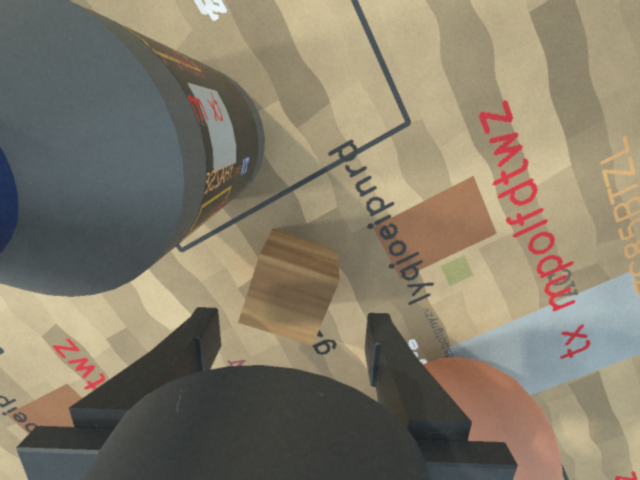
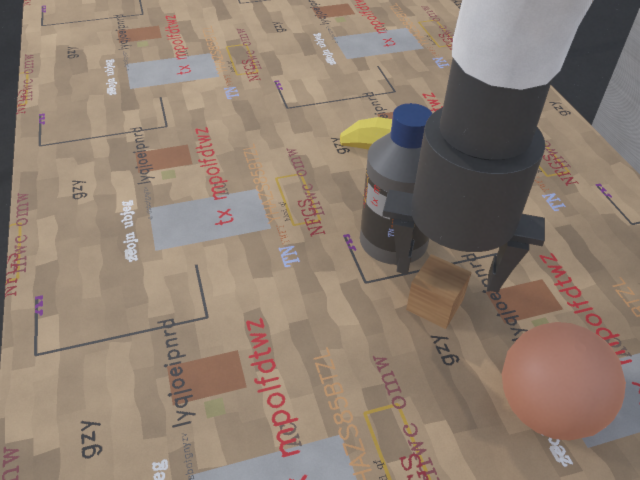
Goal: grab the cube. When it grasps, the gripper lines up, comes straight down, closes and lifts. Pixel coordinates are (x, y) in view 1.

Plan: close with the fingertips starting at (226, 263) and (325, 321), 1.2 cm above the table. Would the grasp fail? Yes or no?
No
